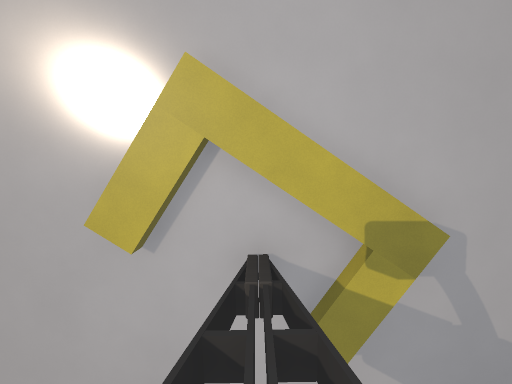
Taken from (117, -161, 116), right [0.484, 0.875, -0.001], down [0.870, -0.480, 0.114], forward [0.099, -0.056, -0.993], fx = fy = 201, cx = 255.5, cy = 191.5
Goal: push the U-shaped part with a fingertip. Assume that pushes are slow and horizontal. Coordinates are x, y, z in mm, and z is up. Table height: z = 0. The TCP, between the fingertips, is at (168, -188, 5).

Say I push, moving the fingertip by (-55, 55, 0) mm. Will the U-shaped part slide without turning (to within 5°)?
Yes.

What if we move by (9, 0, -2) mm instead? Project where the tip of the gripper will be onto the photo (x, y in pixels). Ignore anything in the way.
(265, 278)

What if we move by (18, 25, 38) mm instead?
(336, 325)
